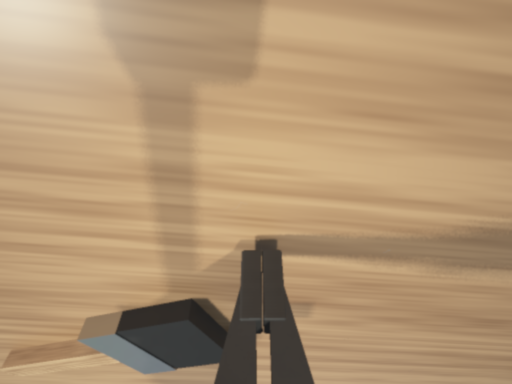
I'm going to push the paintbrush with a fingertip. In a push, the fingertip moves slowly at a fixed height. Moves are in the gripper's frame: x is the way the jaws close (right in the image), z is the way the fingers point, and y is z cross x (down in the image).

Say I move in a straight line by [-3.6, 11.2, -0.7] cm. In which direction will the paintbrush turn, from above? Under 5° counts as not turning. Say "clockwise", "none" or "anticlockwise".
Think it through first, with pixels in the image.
The push goes from [261, 258] to [211, 355].
In the image, it goes mostly down.
The center of mass is at [130, 346].
The push's line passes right of the center of mass.
Pushing down, right of the center of mass, turns it clockwise.
Answer: clockwise

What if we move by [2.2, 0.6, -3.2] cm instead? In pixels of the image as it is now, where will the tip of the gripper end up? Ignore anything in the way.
[325, 345]

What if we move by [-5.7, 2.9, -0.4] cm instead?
[144, 298]

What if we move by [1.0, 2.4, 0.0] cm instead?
[282, 284]
